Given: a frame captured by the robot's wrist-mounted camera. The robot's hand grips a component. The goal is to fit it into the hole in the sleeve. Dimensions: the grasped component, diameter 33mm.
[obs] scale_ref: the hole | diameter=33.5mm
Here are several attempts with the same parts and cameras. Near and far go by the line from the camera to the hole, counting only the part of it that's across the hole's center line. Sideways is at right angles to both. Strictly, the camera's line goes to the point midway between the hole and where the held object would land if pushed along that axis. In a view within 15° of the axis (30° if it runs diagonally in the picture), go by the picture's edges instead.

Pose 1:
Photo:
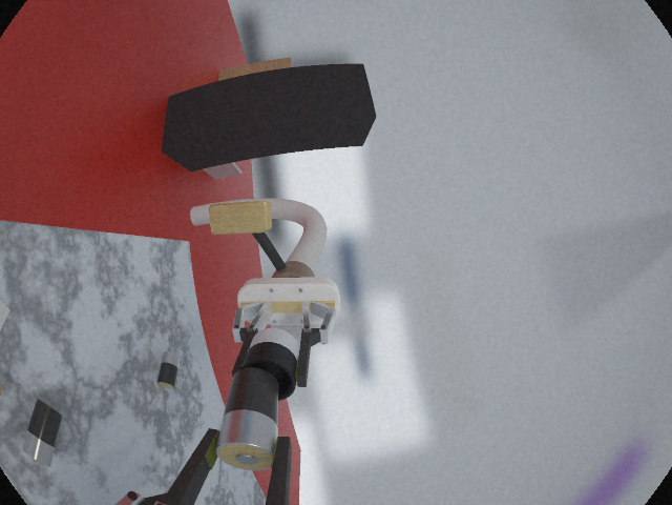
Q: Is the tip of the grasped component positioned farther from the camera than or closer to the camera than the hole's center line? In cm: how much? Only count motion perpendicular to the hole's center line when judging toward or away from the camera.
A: Farther, 0.3 cm
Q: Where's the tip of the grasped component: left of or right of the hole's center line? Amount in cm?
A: Left, 0.7 cm
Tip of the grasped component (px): x=255, y=384
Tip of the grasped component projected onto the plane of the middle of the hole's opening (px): x=256, y=381

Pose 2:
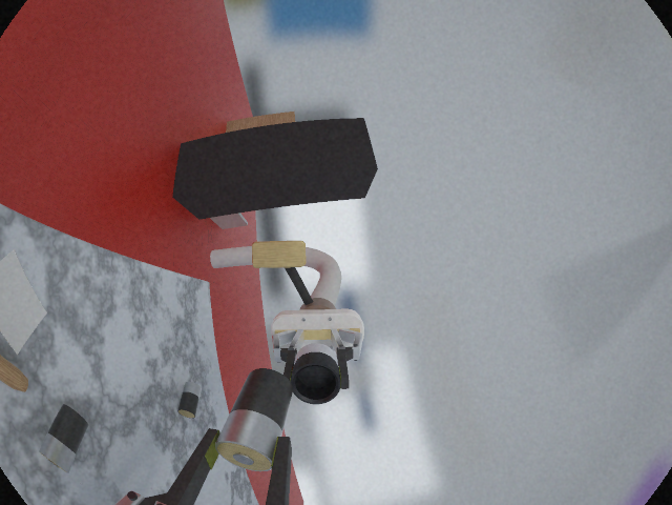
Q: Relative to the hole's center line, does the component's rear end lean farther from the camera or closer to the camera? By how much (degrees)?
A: Farther, 14.0 degrees
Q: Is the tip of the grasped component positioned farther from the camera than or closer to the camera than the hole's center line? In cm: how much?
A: Closer, 0.9 cm
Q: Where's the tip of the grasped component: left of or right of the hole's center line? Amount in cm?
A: Left, 3.3 cm
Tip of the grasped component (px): x=269, y=385
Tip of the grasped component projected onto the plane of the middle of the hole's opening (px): x=276, y=367

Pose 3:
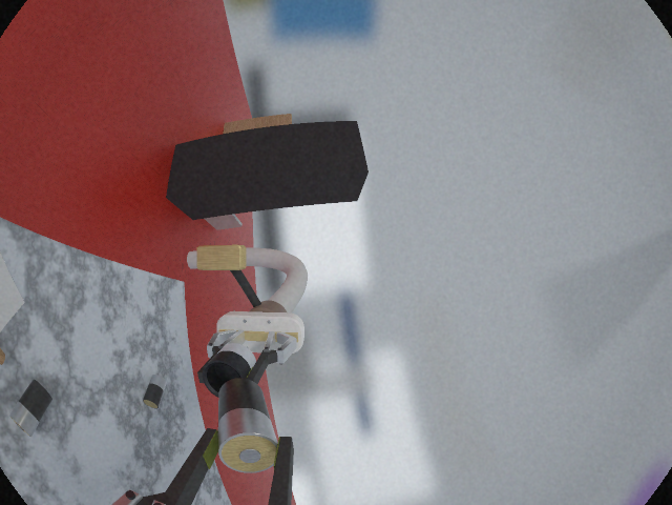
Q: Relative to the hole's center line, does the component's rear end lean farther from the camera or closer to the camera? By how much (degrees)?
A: Closer, 11.3 degrees
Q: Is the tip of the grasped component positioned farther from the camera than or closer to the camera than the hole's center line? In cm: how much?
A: Closer, 2.2 cm
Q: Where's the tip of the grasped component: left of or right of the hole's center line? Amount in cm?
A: Right, 1.9 cm
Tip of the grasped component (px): x=241, y=396
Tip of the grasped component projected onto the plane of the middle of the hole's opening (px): x=251, y=376

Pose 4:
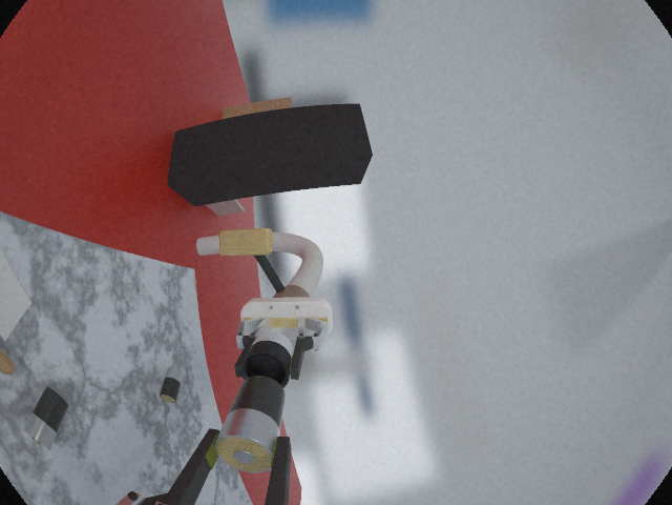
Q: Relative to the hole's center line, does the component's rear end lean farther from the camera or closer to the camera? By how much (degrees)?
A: Closer, 1.1 degrees
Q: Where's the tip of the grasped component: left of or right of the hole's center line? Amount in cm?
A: Right, 0.4 cm
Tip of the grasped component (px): x=262, y=393
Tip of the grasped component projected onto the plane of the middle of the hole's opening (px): x=269, y=373

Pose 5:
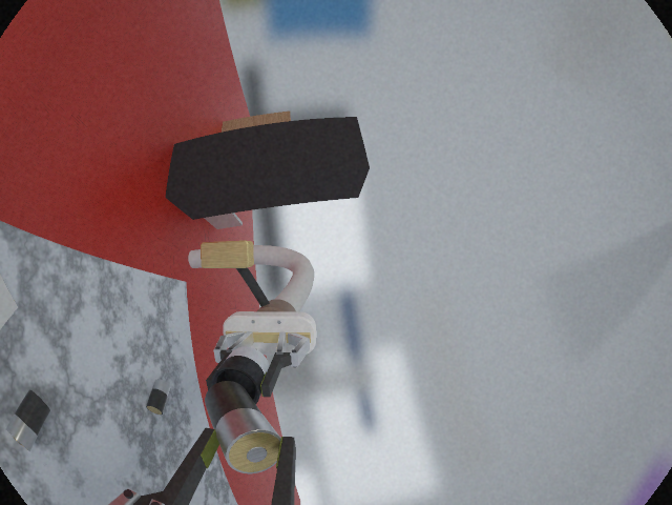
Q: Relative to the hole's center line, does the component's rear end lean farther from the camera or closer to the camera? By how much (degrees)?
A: Closer, 21.3 degrees
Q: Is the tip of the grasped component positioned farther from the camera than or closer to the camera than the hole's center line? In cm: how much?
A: Closer, 0.3 cm
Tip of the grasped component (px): x=227, y=400
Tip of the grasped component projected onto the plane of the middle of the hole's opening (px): x=235, y=386

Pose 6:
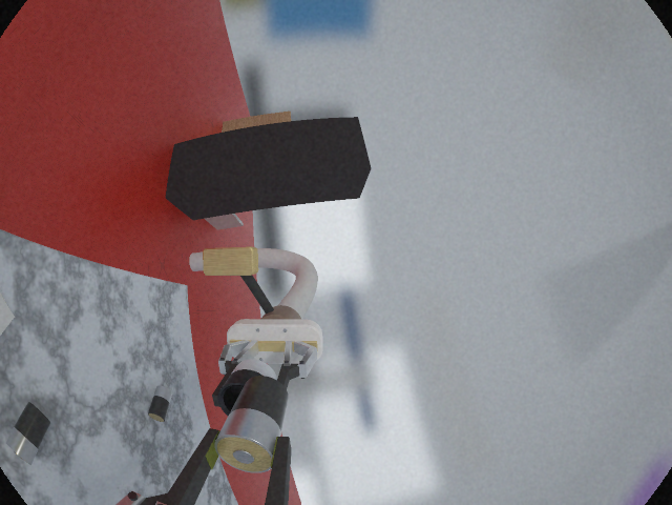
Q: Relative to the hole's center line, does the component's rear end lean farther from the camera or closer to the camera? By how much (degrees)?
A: Farther, 2.6 degrees
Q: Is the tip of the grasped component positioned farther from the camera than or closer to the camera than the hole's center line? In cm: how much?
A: Closer, 2.1 cm
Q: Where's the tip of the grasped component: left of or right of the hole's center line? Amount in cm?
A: Right, 1.2 cm
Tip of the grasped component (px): x=265, y=394
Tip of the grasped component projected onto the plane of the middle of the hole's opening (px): x=266, y=392
